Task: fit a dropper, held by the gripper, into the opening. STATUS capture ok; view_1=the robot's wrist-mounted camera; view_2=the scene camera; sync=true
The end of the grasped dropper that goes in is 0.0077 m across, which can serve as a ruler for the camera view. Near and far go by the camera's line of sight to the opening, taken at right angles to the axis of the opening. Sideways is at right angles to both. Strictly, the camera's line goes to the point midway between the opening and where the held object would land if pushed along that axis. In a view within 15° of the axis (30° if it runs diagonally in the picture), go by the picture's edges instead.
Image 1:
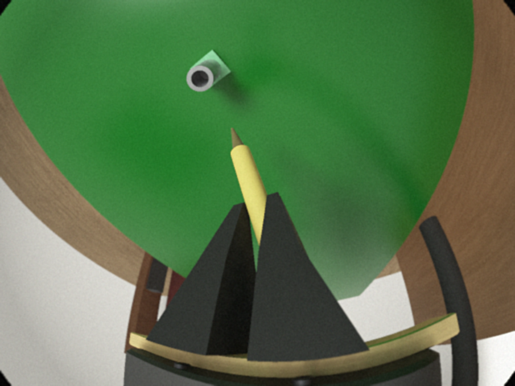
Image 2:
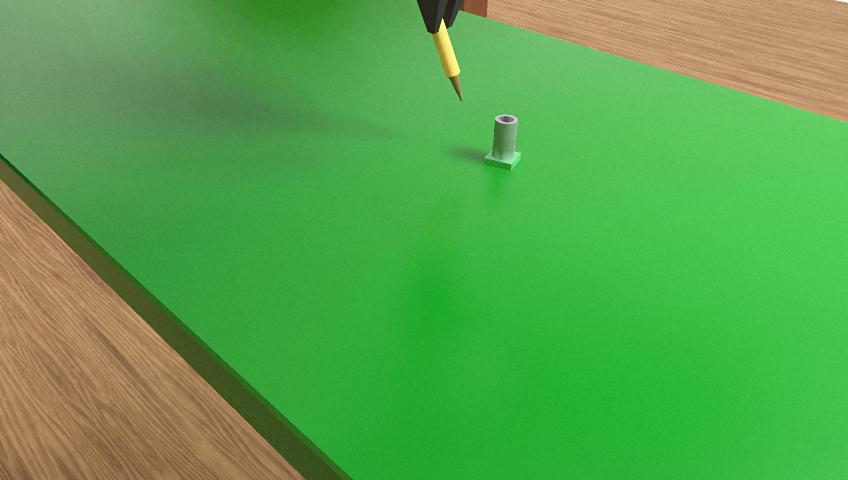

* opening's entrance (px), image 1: [199, 78]
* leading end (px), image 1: [232, 128]
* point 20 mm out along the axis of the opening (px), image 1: [189, 88]
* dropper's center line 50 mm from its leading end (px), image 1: [255, 195]
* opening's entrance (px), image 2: [506, 119]
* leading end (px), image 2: [461, 100]
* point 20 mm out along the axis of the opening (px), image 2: [508, 92]
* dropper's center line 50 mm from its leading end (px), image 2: [440, 36]
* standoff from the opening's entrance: 5 mm
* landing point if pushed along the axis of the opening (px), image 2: [461, 107]
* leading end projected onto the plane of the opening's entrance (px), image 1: [233, 124]
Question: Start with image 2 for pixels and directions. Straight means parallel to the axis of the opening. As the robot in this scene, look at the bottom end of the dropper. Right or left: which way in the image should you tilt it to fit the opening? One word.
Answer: left
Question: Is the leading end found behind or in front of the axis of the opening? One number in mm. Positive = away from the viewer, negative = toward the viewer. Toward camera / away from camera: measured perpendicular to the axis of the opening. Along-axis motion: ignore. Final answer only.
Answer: +16
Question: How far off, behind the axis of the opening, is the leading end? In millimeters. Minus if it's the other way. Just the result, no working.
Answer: +16
